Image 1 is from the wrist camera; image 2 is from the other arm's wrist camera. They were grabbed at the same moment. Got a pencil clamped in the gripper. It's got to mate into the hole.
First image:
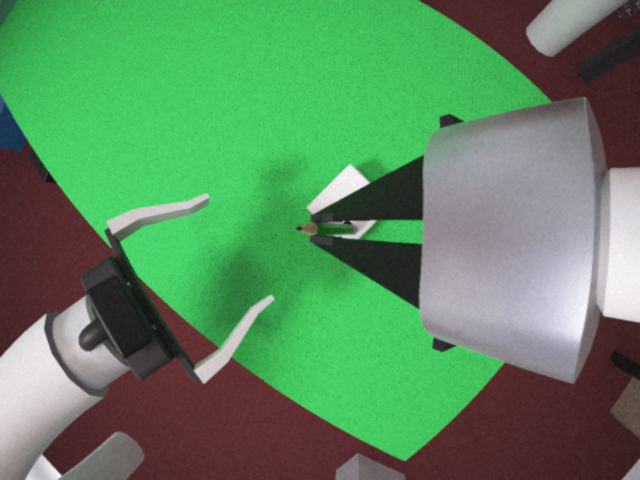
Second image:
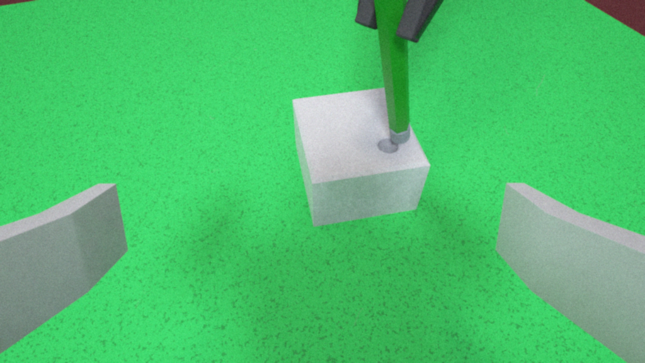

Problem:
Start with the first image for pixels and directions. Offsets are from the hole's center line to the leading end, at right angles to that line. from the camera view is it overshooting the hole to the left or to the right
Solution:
to the right
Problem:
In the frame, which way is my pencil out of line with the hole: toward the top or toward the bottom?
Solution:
bottom
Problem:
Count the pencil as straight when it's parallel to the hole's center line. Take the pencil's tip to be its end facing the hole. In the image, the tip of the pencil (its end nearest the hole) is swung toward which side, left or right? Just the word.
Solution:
right
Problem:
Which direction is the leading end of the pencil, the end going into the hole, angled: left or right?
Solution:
right
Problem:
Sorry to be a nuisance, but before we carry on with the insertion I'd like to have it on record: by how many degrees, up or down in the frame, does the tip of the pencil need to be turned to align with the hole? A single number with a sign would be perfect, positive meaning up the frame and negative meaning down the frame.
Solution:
+2°
